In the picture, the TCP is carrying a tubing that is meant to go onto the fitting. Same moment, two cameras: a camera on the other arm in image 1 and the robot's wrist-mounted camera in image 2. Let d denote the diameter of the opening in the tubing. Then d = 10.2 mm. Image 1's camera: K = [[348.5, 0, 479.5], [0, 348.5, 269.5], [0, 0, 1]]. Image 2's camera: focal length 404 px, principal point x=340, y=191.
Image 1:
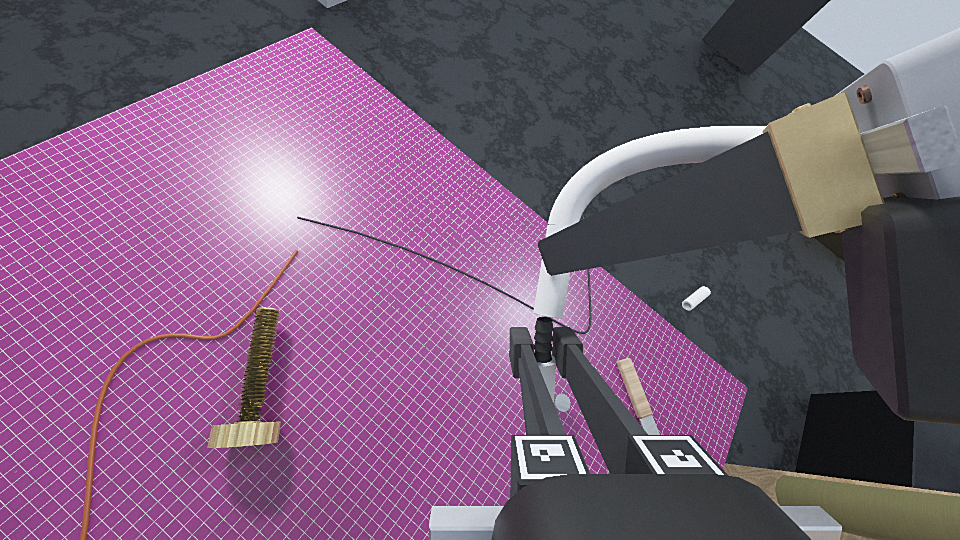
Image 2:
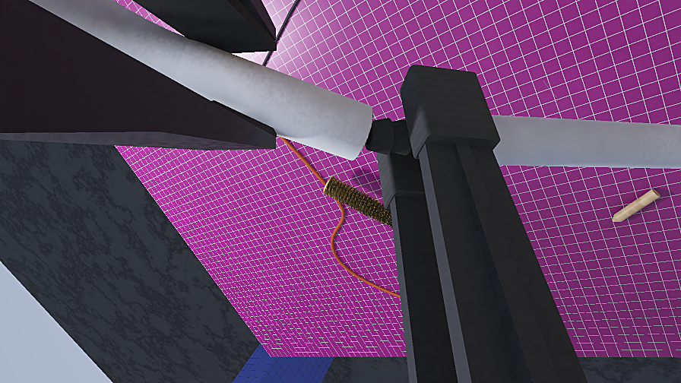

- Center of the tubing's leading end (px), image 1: x=547, y=315
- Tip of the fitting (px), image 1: x=544, y=319
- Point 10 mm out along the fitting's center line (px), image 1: x=545, y=300
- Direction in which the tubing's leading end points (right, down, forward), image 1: [-0.16, 0.99, 0.00]
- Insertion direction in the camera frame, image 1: [0.00, 0.97, 0.25]
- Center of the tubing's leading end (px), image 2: x=361, y=133
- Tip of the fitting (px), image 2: x=368, y=135
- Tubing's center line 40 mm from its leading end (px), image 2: x=205, y=78
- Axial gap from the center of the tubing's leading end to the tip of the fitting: 2.4 mm
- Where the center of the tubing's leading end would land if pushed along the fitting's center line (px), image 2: x=370, y=134
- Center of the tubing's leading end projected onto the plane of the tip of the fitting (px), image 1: x=547, y=320
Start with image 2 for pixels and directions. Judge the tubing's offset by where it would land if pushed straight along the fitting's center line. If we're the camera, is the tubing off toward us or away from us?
toward us
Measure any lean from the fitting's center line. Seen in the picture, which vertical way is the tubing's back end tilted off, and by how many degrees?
Up, 17°
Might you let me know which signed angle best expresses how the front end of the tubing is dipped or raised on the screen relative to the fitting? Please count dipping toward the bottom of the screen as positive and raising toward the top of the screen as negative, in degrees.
+17°
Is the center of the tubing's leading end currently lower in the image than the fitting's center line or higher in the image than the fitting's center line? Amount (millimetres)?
Higher, 0.5 mm
